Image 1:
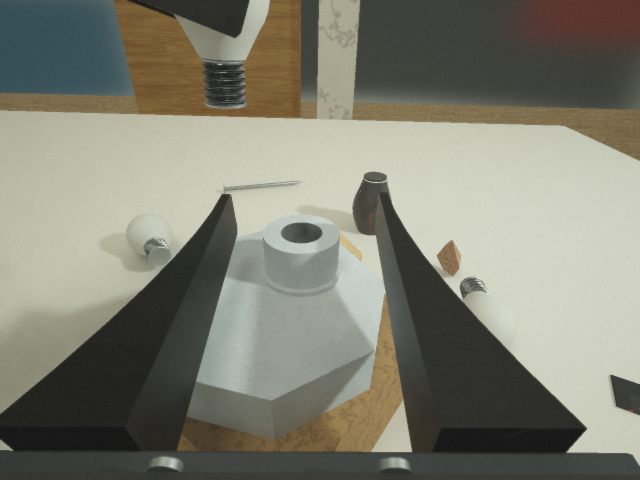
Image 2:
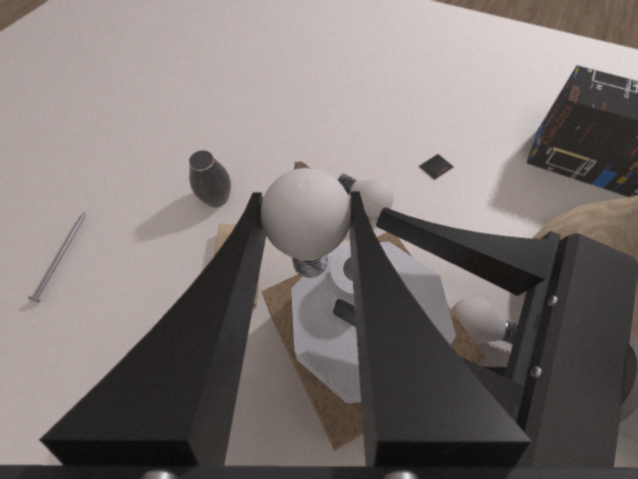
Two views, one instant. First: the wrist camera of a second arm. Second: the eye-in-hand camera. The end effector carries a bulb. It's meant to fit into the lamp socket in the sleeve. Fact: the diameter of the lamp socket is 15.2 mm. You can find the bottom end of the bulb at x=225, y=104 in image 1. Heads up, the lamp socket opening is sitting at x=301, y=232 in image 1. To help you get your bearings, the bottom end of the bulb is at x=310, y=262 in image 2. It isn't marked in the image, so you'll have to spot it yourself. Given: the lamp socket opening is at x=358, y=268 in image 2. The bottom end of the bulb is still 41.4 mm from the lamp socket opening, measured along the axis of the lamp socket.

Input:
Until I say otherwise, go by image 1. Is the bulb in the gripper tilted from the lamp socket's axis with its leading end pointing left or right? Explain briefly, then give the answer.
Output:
Leading end at x=225, y=104
10 mm back along its center line: x=223, y=72
If it were straight, that would be at x=222, y=72
The difference has a component of 1.4 px right
At about 3.23 px/mm, that's 1.4 / 3.23 = 0.4 mm
Its back end leans asin(0.4 / 10) = 2° that way, so its leading end points left
So: left
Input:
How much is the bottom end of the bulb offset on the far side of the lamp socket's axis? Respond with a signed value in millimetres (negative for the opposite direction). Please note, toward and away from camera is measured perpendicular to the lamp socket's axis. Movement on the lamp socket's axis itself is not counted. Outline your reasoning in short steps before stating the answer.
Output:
Image 1: leading end at x=225, y=104, lamp socket at x=301, y=232
Image 2: leading end at x=310, y=262, lamp socket at x=358, y=268
Let g be the gap along the axis, d the offset away from image 1's camera, and s the offset to the right in image 1
s ≈ -23.4 mm
In image 1 it looks 42.3 mm out along the axis: 0.86 g + 0.5 d + 0.05 s = 42.3
In image 2 it looks -18.6 mm across the axis (right is positive): -0.99 d + 0.14 s = -18.6
Solving: g = 41.5 mm, d = 15.5 mm
So: 15.5
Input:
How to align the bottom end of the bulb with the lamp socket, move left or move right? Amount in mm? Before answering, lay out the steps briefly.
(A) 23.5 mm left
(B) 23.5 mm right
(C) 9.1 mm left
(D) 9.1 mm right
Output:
Leading end at x=225, y=104, lamp socket at x=301, y=232
Gap along the axis ≈ 41.4 mm
Pushed straight in, it lands at x=237, y=215
Its miss has a component of 62.9 px left
Scale that way ≈ 2.68 px/mm
Offset = 62.9 / 2.68 = 23.5 mm
So: B
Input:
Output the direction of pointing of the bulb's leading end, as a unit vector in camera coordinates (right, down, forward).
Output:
[-0.06, 0.86, 0.50]
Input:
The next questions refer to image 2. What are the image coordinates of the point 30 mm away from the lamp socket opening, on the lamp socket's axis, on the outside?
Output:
x=362, y=238
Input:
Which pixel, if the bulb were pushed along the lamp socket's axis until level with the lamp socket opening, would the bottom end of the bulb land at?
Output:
x=314, y=302
